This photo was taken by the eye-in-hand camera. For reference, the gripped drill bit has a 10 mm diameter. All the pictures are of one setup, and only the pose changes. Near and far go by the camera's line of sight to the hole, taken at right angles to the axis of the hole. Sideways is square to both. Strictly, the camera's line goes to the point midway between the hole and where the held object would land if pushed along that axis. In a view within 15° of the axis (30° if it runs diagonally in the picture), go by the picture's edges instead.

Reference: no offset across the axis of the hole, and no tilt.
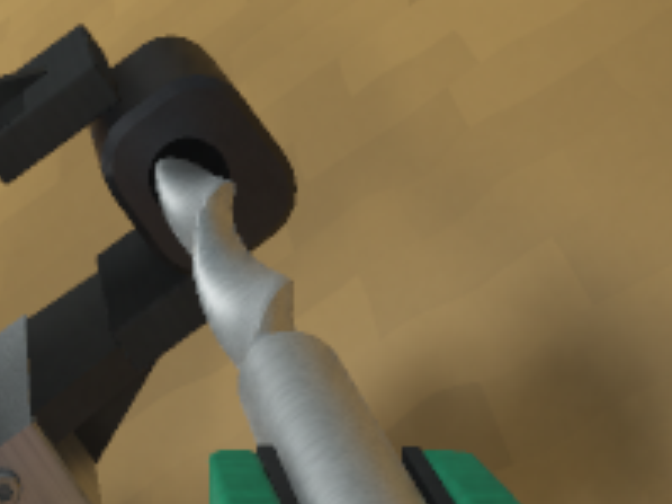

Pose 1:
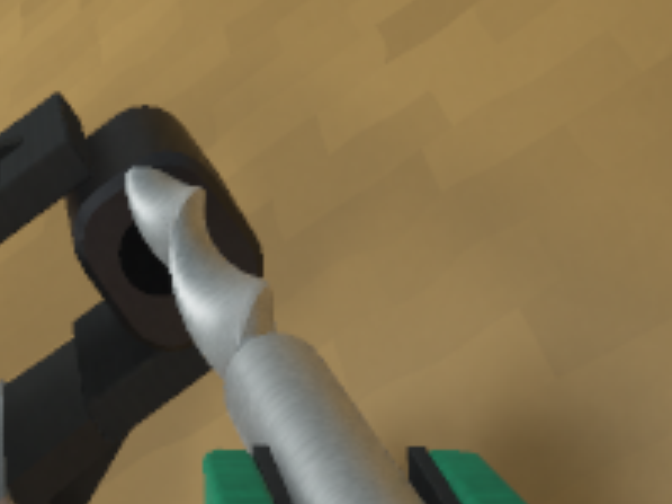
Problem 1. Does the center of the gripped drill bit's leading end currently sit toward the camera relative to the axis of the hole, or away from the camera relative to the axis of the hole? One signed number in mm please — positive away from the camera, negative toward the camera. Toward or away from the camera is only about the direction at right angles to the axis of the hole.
-10

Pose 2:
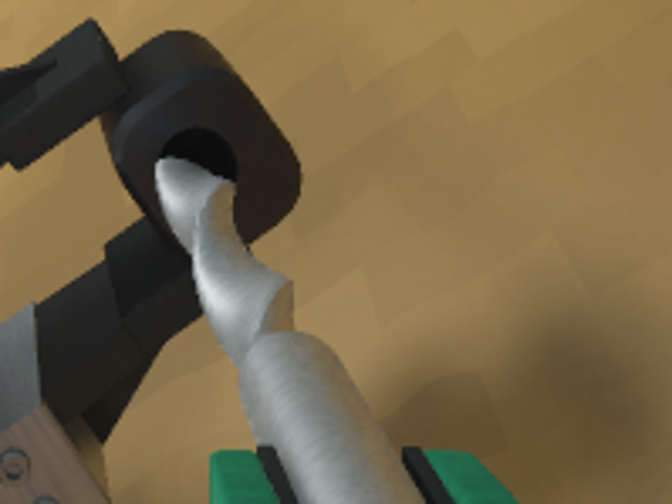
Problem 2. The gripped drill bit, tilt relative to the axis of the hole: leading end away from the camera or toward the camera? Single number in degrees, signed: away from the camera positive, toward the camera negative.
0

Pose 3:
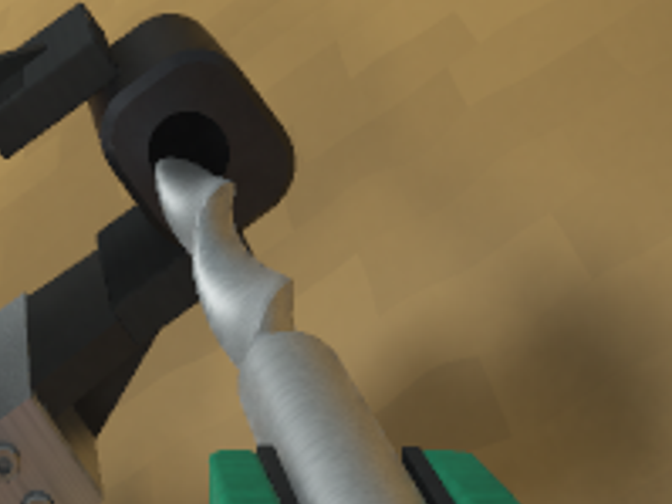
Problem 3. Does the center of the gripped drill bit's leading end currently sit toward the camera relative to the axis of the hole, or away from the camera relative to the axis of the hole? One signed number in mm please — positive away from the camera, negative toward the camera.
3
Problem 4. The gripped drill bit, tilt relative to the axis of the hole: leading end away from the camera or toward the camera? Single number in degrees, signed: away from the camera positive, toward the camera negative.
0

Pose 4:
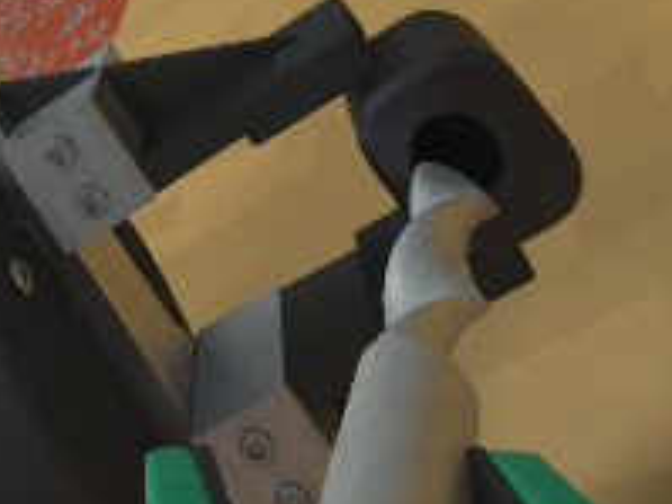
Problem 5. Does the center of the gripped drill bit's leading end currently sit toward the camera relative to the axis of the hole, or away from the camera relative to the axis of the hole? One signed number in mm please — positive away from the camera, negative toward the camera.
3

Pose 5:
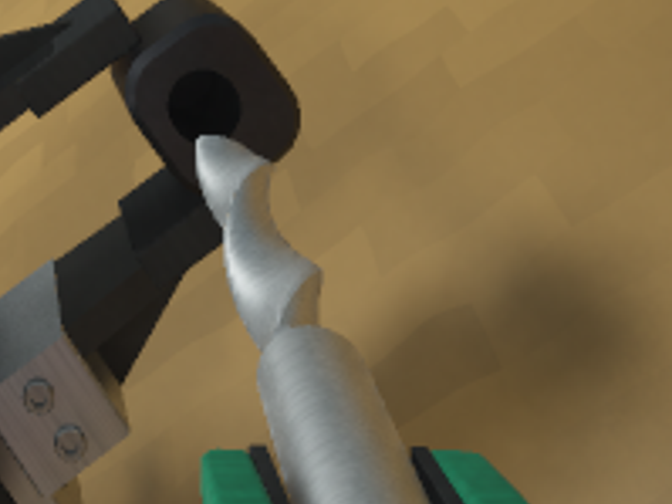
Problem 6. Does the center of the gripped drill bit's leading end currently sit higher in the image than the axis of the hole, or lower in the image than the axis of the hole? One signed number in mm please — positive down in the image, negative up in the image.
2
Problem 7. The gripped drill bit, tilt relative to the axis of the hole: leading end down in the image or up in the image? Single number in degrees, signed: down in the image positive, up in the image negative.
-6

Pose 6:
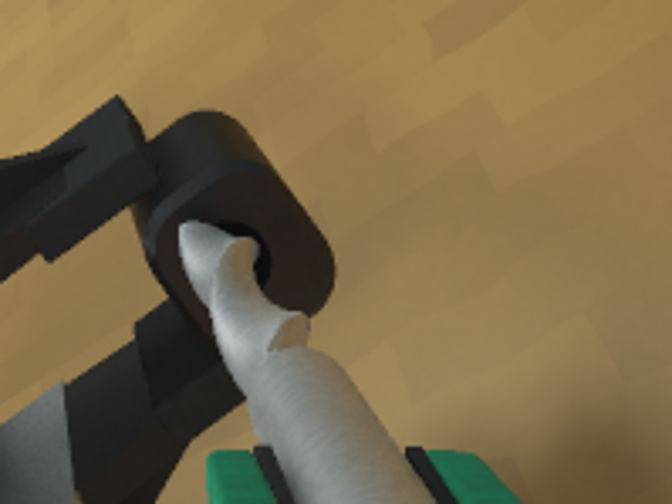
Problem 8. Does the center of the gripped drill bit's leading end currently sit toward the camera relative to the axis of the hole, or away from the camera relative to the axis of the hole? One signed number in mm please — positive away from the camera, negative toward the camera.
-5
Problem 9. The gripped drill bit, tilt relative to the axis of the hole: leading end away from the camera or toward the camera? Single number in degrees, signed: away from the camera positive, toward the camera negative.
9

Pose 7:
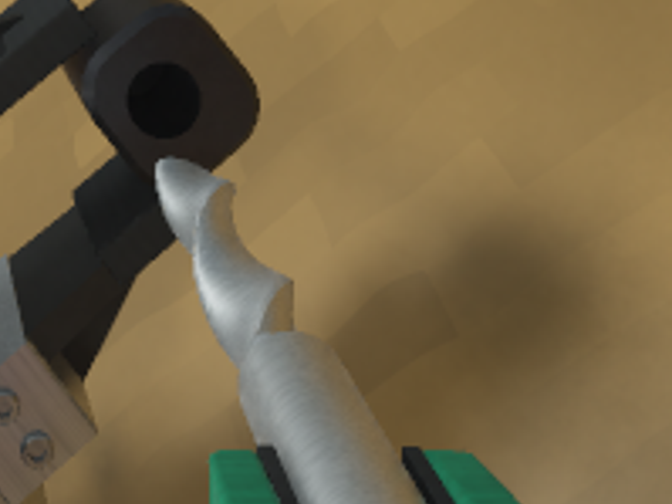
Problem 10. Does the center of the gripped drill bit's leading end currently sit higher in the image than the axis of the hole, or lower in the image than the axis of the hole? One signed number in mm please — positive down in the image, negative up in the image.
7
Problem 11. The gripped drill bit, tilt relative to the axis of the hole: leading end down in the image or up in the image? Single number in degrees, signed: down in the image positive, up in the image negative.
-1
